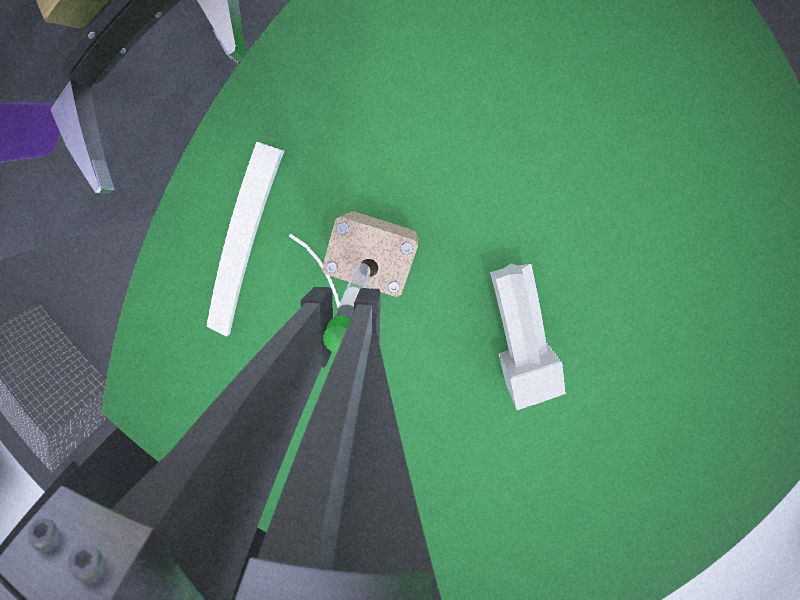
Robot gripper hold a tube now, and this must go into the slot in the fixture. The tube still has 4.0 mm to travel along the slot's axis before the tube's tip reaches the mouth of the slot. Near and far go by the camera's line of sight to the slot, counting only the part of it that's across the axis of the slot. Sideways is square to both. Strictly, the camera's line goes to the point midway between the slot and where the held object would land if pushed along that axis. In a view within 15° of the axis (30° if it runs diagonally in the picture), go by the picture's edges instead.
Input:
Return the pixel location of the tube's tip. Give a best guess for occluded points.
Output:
(362, 270)

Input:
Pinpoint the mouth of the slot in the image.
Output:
(368, 267)

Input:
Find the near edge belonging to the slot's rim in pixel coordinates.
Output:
(373, 259)

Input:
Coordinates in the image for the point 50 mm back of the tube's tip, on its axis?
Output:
(350, 305)

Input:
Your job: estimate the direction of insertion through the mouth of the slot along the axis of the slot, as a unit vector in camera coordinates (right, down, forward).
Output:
[0.04, -0.33, 0.94]

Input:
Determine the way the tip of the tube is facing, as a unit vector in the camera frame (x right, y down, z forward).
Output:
[0.00, -0.37, 0.93]

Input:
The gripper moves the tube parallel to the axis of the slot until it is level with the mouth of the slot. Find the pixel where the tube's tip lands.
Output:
(363, 268)

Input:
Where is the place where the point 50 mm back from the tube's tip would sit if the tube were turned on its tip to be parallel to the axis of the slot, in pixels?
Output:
(346, 299)

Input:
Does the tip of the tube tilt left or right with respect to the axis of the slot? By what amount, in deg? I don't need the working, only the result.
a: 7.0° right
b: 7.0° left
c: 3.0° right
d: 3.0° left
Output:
d

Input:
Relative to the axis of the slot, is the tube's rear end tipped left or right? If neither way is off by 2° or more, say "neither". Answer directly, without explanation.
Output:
Right

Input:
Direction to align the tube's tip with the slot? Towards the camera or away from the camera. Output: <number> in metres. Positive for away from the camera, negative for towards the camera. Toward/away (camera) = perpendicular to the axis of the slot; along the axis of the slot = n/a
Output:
-0.0018

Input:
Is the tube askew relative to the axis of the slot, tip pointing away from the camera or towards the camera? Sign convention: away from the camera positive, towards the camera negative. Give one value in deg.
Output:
-1.3

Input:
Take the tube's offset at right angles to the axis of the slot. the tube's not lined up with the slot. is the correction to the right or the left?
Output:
to the right

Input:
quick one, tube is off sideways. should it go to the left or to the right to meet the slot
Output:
to the right
